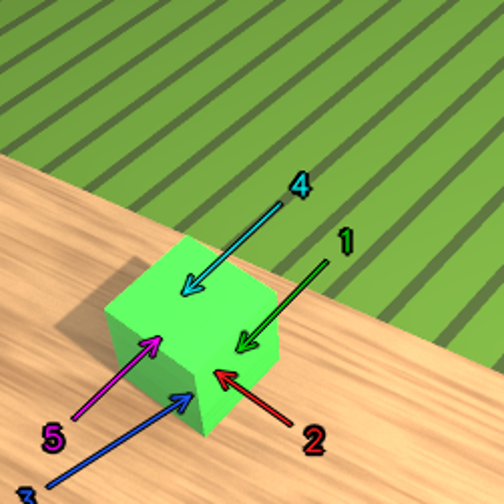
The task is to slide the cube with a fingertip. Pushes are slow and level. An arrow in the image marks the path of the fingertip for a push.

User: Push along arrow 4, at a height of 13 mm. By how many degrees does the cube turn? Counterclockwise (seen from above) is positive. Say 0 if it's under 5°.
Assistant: 31
